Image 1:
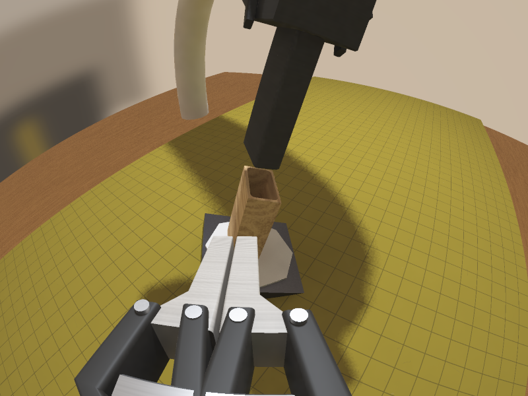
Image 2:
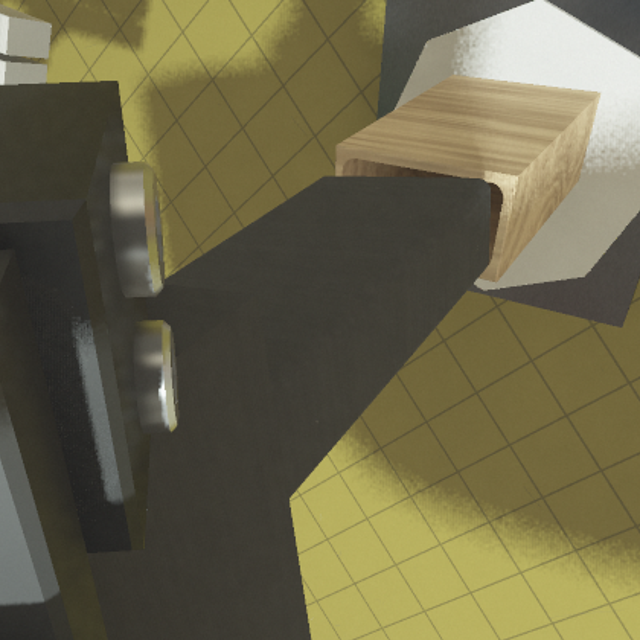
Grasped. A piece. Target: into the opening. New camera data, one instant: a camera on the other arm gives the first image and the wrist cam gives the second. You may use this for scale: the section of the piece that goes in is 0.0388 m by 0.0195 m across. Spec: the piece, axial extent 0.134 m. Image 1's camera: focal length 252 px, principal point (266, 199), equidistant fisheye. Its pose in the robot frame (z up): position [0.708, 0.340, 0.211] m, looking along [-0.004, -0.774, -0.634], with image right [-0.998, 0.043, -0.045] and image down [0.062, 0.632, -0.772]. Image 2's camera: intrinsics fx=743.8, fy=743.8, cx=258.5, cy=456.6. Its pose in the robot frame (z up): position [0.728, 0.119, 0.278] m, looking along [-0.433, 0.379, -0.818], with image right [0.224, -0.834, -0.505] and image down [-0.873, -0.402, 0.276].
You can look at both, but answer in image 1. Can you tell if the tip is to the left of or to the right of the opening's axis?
Left

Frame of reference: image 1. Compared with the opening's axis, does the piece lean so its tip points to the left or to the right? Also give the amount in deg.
0°

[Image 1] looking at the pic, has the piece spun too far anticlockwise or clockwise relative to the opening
anticlockwise

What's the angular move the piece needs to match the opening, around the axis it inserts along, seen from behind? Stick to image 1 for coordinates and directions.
9 degrees clockwise

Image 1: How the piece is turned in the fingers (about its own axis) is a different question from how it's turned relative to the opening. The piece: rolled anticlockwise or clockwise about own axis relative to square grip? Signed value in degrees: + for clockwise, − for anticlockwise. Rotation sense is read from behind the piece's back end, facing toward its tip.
-9

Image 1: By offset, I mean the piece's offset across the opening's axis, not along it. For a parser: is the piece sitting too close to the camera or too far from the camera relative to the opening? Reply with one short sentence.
It is too far from the camera.

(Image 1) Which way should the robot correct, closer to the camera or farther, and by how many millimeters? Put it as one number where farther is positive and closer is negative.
-2.9 mm
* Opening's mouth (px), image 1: (261, 182)
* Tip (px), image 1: (259, 155)
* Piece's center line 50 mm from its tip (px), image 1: (279, 92)
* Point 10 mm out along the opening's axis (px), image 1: (265, 172)
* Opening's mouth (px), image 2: (415, 214)
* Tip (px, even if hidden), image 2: (402, 221)
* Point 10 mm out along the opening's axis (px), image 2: (398, 228)
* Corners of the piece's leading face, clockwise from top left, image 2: (323, 179), (487, 182), (484, 265), (330, 254)
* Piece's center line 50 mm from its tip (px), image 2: (284, 321)
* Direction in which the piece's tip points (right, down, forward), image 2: [0.53, -0.55, 0.65]
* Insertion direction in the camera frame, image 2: [0.53, -0.55, 0.65]
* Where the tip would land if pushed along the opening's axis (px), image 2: (437, 191)
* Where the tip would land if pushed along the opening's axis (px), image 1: (253, 178)
